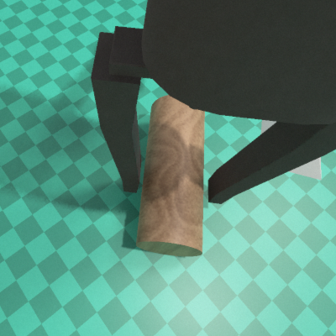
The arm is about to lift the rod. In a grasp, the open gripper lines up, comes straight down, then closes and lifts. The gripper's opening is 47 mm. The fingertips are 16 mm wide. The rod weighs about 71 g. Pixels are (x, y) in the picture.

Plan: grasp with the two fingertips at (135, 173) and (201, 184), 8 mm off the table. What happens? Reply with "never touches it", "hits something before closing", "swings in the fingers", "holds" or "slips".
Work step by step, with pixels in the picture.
Way in: clear.
The fingers overlap it by 31 mm from their tips.
Width at the pads: 38 mm
Once gripped, the pads press on it head-on.
Weight: about 71 g
Center of mass: (173, 172), 0 mm horizontally from the middle of where it's gripped
The pads can hold that.
Answer: holds
